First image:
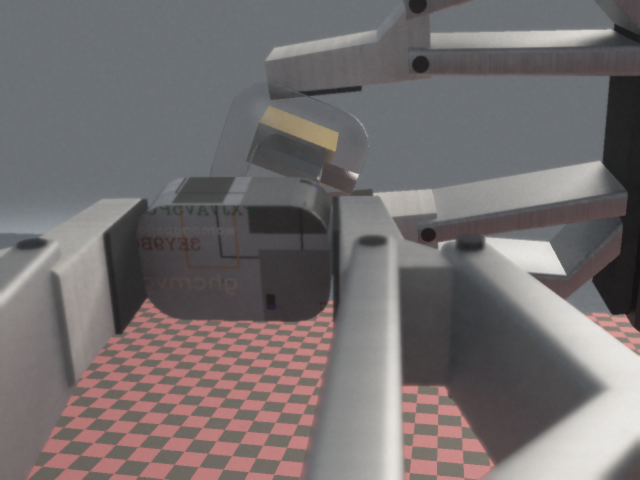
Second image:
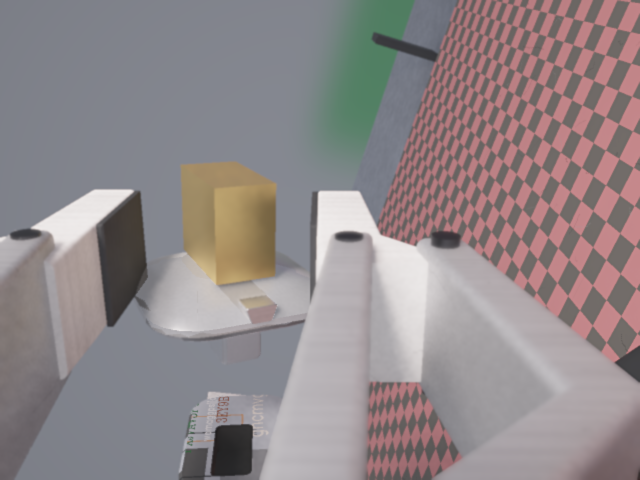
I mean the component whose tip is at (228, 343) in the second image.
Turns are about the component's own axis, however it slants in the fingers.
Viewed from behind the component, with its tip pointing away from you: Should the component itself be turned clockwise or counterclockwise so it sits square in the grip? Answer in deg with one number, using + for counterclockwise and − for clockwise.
-27

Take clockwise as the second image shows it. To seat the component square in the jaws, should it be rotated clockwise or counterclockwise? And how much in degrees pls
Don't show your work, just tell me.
Clockwise, 27°
